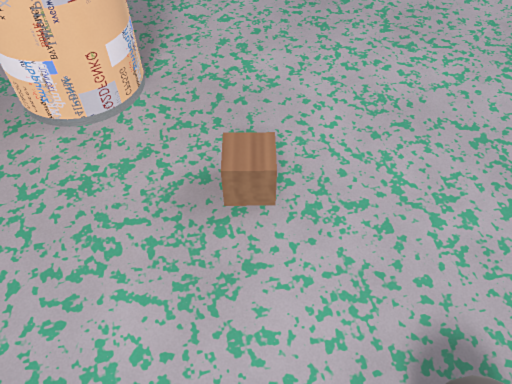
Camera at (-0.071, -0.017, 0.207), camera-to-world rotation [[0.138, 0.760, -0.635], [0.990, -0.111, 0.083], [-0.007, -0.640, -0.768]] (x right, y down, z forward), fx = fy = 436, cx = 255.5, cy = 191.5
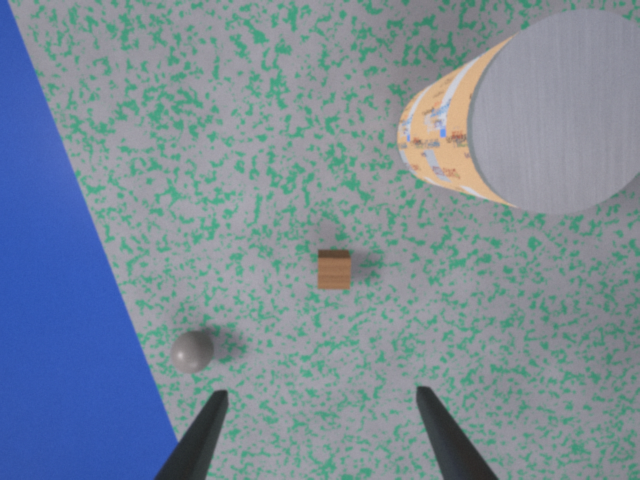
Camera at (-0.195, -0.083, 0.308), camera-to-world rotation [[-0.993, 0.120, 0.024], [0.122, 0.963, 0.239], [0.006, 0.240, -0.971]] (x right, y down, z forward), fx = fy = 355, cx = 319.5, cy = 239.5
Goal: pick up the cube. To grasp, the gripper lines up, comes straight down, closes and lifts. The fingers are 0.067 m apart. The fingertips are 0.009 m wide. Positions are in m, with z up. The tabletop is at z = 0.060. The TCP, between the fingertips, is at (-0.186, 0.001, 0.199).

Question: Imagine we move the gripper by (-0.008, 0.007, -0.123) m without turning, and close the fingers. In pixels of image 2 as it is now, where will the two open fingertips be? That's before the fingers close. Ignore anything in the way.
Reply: (285, 286) and (381, 284)

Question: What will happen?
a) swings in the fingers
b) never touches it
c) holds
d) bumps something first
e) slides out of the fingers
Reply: c

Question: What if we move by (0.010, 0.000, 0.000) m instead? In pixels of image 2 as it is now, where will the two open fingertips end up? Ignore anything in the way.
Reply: (200, 401) and (387, 397)

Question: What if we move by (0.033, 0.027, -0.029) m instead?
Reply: (182, 412) and (329, 409)

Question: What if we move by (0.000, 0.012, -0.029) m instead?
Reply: (249, 376) and (400, 373)

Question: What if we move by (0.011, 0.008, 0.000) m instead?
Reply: (201, 419) and (386, 415)

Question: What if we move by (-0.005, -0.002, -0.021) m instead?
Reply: (251, 358) and (413, 355)

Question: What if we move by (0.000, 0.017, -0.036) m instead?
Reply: (254, 377) and (397, 374)

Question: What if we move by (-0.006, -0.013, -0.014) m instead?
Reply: (247, 343) and (420, 340)

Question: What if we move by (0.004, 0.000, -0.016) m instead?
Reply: (227, 371) and (394, 368)
